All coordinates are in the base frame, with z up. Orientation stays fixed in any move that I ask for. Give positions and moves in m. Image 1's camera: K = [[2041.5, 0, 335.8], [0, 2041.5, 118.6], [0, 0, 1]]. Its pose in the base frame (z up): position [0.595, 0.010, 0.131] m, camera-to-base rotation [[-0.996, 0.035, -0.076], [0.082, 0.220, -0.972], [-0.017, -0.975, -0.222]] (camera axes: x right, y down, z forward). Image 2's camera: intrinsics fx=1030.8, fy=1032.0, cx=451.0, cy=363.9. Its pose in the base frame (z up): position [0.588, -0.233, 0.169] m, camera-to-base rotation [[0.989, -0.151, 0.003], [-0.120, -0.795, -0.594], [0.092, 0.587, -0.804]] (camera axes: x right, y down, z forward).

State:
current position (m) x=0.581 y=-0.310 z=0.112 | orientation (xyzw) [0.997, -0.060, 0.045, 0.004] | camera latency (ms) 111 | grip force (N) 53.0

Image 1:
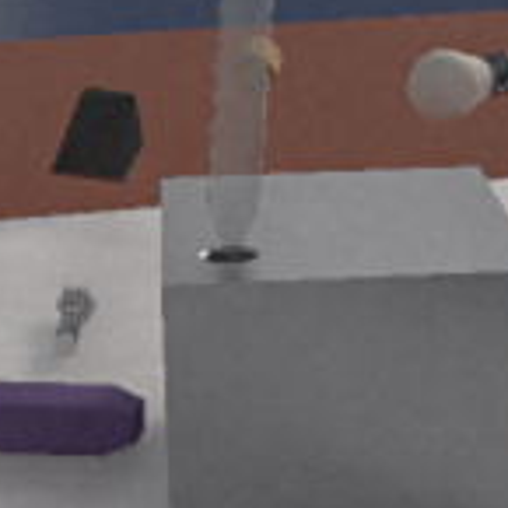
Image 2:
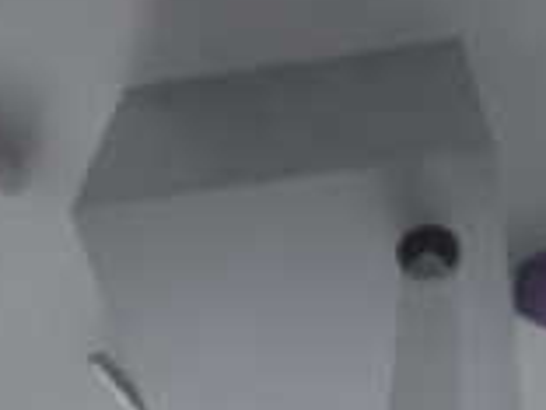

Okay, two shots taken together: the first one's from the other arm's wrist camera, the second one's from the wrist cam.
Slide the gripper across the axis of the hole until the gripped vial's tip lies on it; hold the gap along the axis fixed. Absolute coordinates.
x=0.581 y=-0.309 z=0.112
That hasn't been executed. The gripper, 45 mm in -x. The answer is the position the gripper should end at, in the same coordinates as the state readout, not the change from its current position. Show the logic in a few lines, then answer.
Now at x=0.581 y=-0.310 z=0.112
Move by x=-0.045 y=0.000 z=0.000
x: 0.581 - 0.045 = 0.536
y: -0.310 + 0.000 = -0.310
z: 0.112 + 0.000 = 0.112
So: x=0.536 y=-0.310 z=0.112
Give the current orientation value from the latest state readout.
[0.997, -0.060, 0.045, 0.004]
